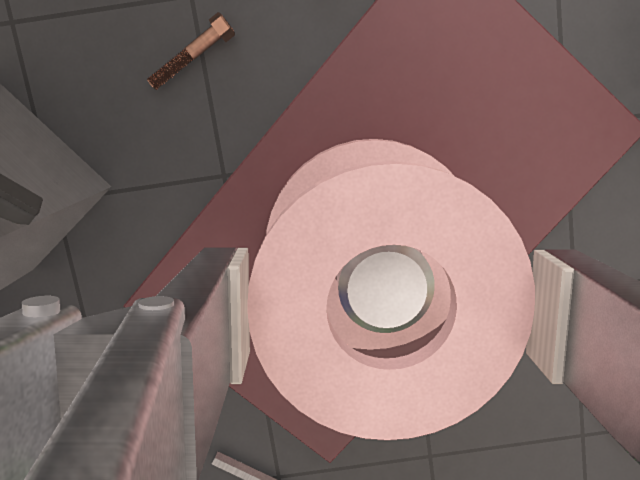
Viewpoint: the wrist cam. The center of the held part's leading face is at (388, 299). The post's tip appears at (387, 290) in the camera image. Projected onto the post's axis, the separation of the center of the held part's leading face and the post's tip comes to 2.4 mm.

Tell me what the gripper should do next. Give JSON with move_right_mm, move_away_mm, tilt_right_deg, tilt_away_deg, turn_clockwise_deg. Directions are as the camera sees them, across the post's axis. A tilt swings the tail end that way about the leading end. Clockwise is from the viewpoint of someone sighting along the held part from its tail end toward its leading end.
{"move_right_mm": 0.4, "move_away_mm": -1.3, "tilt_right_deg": -1, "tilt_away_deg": 1, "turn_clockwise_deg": 0}
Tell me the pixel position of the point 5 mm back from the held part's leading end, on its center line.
(391, 306)
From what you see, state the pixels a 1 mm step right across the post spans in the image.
4.6
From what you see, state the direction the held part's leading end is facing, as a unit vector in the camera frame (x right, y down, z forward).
[-0.02, -0.21, 0.98]
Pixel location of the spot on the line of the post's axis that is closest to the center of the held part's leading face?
(388, 293)
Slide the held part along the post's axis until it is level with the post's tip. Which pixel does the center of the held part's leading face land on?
(387, 296)
